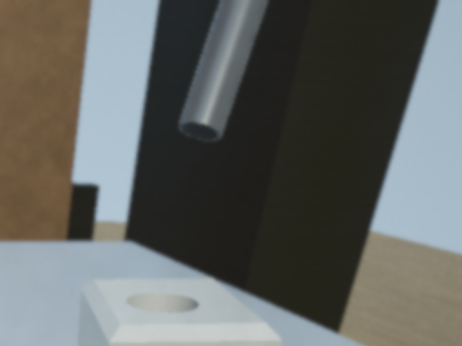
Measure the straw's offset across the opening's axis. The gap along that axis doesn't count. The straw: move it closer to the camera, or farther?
Farther
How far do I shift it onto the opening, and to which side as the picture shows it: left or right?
2.5 mm to the left
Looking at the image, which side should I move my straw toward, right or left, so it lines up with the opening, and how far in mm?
Left, 2.5 mm
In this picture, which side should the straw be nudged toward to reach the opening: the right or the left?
It should be nudged toward the left.
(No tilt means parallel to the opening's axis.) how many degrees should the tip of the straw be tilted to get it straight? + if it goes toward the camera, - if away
-24°
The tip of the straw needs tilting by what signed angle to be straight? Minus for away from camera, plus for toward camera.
-24°
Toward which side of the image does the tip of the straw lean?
Left
